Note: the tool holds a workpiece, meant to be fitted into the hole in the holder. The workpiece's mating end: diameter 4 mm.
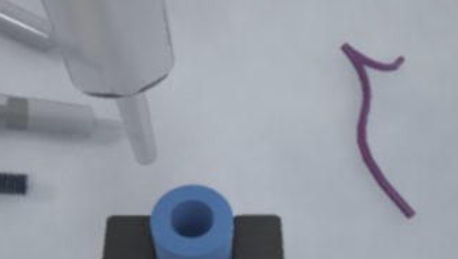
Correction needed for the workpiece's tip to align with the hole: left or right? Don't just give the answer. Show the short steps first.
Tip at (146, 157), hole at (191, 218)
Gap along the axis ≈ 10.4 mm
Pushed straight in, it lands at (154, 197)
Its miss has a component of 34.3 px left
Scale that way ≈ 6.23 px/mm
Offset = 34.3 / 6.23 = 5.5 mm
Final answer: right
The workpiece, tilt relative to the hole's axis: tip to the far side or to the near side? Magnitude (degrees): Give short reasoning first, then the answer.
If it were straight, the workpiece would be seen about 40° from end-on
It's seen about 46° from end-on
Its tail end leans 46 - 40 = 6° to the far side, so its tip points to the near side
Final answer: near side, 6°
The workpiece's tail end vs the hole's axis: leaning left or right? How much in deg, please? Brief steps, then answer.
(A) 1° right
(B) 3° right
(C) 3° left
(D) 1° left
Tip at (146, 157)
20 mm back along its center line: (113, 31)
If it were straight, that would be at (125, 41)
The difference has a component of 10.9 px left
At about 9.14 px/mm, that's 10.9 / 9.14 = 1.2 mm
Its tail end leans asin(1.2 / 20) = 3° that way, so its tip points right
Final answer: C
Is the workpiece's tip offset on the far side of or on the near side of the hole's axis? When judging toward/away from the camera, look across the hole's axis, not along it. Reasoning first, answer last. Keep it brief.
Tip at (146, 157), hole at (191, 218)
Gap along the axis ≈ 10.4 mm
Pushed straight in, it lands at (154, 197)
Its miss has a component of 25.8 px to the far side
Scale that way ≈ 5.21 px/mm
Offset = 25.8 / 5.21 = 5.0 mm
Final answer: far side
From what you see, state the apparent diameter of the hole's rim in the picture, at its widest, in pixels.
45 px
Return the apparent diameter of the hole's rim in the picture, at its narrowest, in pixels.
38 px
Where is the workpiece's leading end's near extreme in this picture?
(147, 165)
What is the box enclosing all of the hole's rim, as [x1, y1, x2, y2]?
[169, 200, 214, 237]
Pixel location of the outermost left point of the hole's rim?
(169, 221)
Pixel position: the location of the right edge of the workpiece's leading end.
(157, 155)
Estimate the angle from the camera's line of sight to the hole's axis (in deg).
31°
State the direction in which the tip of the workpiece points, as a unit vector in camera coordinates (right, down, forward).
[0.08, 0.64, 0.76]
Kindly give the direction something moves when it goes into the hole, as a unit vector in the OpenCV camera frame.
[0.01, 0.56, 0.83]
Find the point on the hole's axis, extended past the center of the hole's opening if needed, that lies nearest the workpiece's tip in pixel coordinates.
(189, 179)
